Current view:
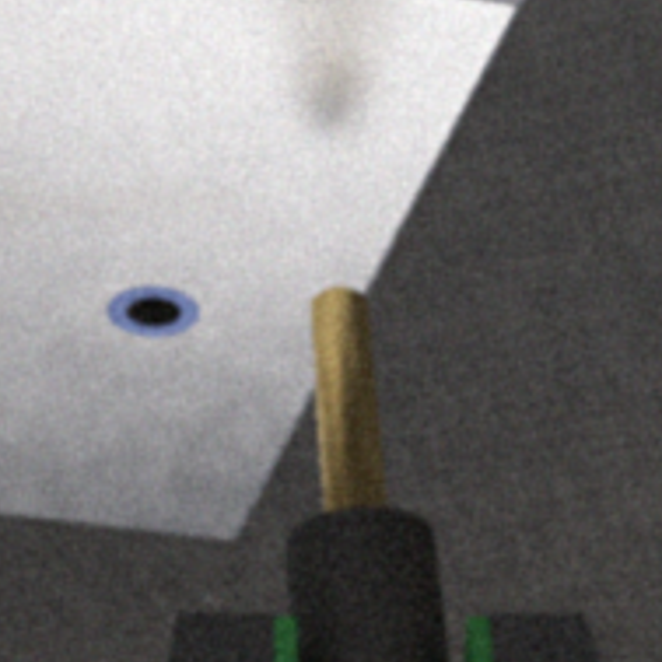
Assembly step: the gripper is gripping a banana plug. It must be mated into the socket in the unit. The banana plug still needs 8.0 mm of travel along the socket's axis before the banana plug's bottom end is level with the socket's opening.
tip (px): (338, 296)
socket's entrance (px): (153, 311)
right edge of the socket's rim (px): (181, 311)
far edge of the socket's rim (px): (154, 327)
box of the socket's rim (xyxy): [125, 296, 181, 326]
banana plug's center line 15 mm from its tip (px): (355, 497)
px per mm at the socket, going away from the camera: 7.2
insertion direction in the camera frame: [0.00, -0.76, 0.64]
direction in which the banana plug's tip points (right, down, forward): [-0.05, -0.77, 0.63]
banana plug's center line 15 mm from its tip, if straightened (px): (343, 496)
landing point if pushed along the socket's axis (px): (335, 200)

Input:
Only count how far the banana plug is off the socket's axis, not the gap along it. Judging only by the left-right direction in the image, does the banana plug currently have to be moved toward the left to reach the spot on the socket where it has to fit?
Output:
Yes

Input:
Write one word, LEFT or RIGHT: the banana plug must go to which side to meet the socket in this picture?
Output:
LEFT

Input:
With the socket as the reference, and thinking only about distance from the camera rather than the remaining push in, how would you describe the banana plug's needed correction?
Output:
Further from the camera

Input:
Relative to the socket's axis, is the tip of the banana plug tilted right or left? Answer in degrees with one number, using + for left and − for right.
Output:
3.0

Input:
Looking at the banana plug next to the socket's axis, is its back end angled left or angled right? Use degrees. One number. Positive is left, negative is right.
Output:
-3.0
